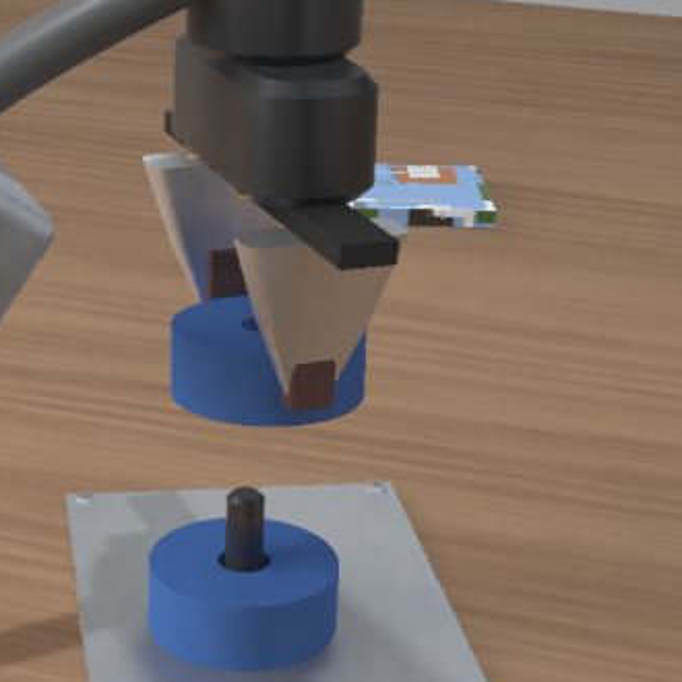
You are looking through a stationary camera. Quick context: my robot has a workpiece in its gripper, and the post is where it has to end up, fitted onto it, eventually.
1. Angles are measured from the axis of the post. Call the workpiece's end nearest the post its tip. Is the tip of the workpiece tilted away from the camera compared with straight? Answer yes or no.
no
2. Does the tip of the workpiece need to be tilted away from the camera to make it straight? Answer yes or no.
yes
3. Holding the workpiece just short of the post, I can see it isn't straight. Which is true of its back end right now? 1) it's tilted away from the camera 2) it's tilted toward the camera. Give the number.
1
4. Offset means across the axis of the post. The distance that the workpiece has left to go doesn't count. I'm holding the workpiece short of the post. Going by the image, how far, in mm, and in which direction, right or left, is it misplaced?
4.3 mm, right
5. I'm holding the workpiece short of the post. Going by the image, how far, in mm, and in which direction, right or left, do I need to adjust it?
4.3 mm, left
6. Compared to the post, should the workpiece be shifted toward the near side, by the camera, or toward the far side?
Toward the near side, 3.4 mm.
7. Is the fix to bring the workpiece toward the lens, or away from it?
Toward the lens, 3.4 mm.
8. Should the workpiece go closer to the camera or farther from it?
Closer
